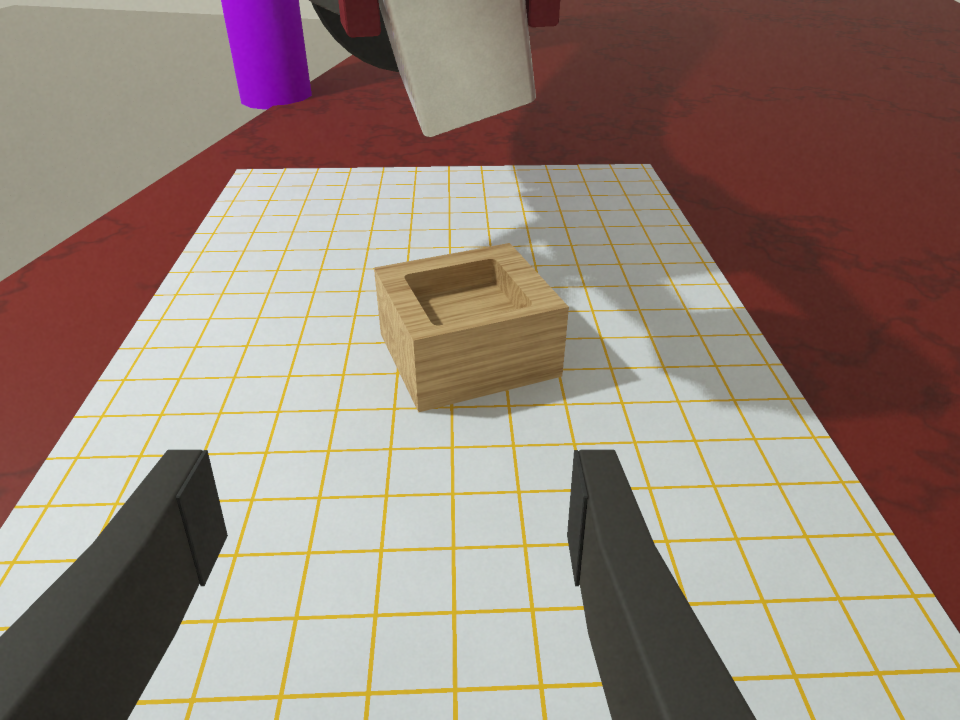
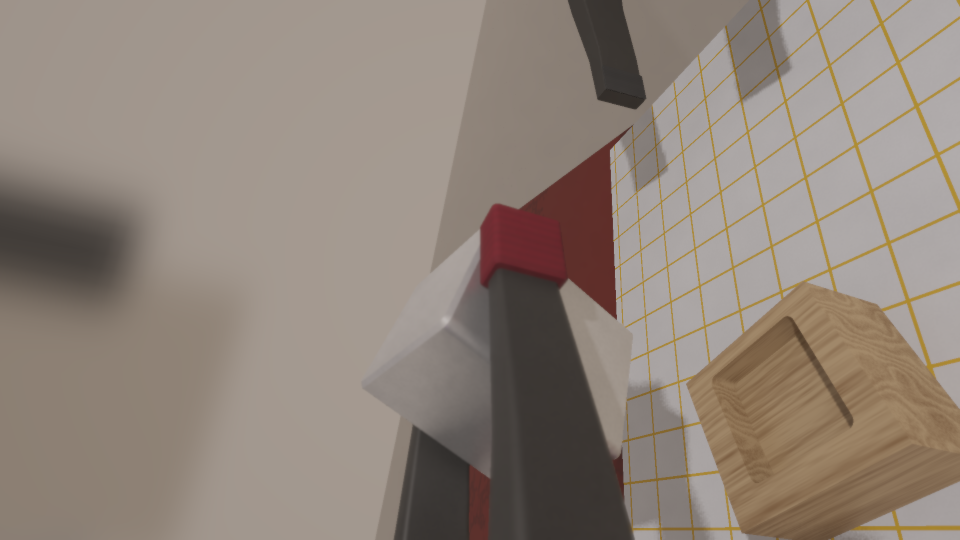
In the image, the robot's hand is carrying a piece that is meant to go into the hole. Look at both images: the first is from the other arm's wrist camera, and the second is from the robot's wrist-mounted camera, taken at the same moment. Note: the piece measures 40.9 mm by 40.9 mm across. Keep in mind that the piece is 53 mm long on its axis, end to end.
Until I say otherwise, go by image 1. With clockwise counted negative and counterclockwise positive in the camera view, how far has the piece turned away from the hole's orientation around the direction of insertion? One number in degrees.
-6°

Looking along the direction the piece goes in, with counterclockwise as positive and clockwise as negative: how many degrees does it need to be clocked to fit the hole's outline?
6°

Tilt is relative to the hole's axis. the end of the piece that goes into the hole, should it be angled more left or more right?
left

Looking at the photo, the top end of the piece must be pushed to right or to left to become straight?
right

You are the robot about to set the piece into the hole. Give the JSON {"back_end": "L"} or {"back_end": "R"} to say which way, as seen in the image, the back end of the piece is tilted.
{"back_end": "L"}

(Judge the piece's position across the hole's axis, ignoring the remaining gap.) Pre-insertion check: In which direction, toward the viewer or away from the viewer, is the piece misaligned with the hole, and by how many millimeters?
Away from the viewer, 17.0 mm

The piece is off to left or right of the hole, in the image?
Right

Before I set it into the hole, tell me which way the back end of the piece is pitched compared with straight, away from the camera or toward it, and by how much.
Toward the camera by 22°

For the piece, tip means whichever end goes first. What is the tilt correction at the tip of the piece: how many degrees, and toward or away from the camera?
22° toward the camera
